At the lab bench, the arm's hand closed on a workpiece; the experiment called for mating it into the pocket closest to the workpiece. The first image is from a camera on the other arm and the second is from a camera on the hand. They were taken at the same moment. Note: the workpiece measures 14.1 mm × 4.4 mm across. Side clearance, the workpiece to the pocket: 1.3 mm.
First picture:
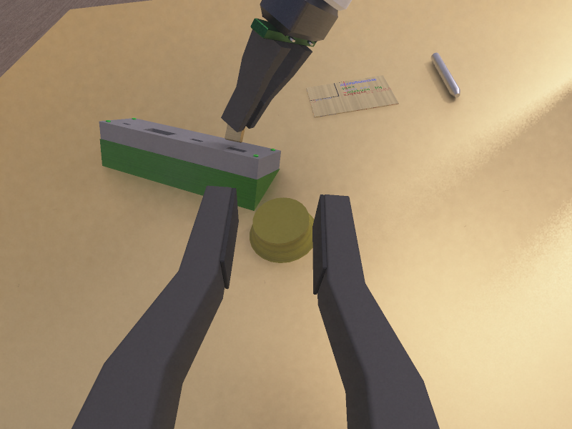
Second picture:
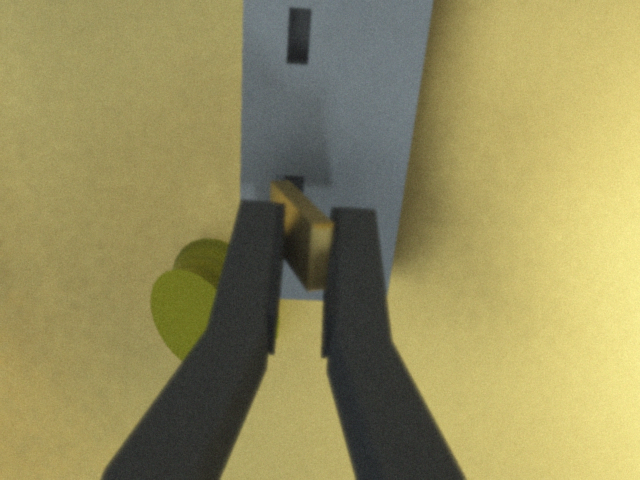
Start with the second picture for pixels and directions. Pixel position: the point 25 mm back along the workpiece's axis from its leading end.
(313, 250)

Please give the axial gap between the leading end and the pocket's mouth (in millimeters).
6.9 mm

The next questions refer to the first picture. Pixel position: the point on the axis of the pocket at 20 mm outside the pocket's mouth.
(238, 124)

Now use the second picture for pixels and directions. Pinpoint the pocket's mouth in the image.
(288, 206)

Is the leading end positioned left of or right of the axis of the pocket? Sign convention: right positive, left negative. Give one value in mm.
-2.8

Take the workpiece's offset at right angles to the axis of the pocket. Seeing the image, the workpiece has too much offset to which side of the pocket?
The left

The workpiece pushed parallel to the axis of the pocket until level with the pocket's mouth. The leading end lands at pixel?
(278, 198)

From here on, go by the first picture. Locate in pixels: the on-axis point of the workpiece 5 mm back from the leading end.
(234, 135)

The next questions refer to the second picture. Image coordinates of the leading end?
(277, 207)

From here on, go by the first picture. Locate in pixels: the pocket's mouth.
(236, 149)

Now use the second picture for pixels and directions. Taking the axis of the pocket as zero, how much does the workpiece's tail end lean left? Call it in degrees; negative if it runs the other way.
-18

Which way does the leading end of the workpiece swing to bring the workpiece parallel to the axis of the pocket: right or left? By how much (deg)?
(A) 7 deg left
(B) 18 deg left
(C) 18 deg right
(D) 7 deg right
C

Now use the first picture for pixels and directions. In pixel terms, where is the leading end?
(233, 141)

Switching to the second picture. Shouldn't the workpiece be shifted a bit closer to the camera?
No

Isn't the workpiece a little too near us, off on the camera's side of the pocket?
Yes

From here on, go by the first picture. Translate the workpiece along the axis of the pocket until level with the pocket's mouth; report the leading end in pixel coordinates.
(232, 149)

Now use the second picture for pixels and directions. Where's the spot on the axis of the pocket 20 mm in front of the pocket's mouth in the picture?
(288, 238)

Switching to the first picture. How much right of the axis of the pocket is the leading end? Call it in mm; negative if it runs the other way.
-3.3

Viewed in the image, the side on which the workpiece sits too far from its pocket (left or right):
Left

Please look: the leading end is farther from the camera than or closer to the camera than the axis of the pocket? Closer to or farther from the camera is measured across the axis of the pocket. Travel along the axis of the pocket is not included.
closer
